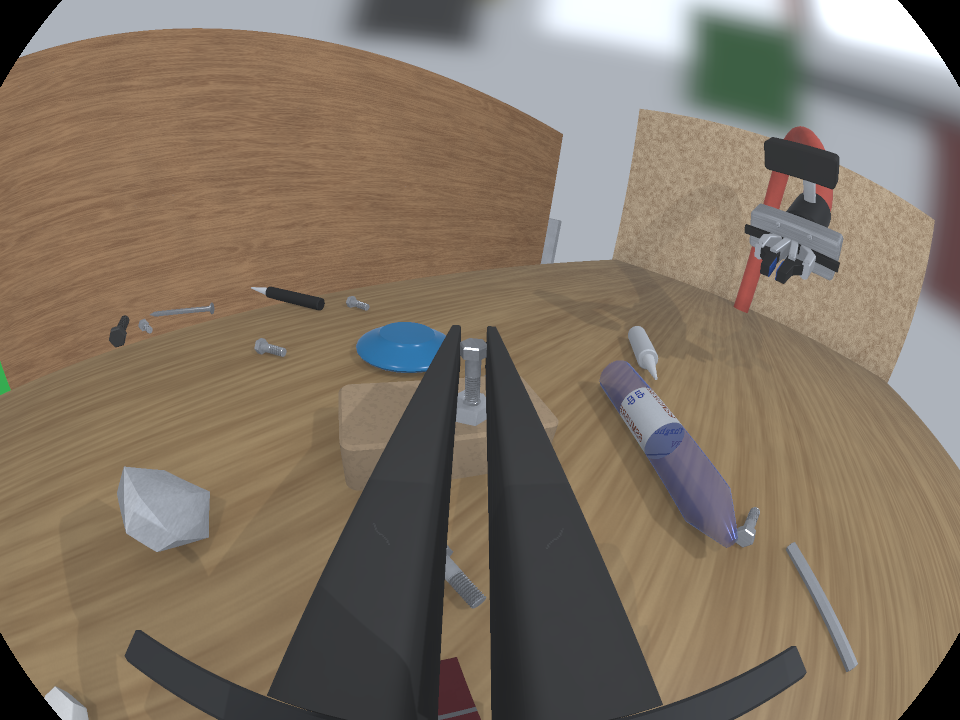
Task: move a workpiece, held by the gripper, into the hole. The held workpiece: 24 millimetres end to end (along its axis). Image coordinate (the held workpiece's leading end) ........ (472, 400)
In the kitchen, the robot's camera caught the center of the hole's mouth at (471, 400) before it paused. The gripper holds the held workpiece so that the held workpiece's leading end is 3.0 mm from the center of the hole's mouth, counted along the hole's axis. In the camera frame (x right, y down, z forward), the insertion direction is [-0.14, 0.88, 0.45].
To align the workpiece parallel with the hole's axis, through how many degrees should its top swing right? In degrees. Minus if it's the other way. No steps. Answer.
+6
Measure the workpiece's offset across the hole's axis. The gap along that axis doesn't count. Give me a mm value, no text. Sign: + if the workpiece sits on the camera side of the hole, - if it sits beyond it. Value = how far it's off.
4.2
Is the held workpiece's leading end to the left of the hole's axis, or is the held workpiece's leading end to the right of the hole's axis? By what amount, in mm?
0.4 mm right
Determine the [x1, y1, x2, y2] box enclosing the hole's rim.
[463, 396, 478, 405]
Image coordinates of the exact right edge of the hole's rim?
(478, 401)
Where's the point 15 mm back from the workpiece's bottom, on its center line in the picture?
(473, 365)
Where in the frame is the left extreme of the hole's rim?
(463, 399)
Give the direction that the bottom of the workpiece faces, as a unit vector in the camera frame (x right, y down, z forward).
[-0.04, 0.89, 0.45]
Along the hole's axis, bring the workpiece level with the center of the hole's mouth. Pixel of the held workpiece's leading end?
(471, 406)
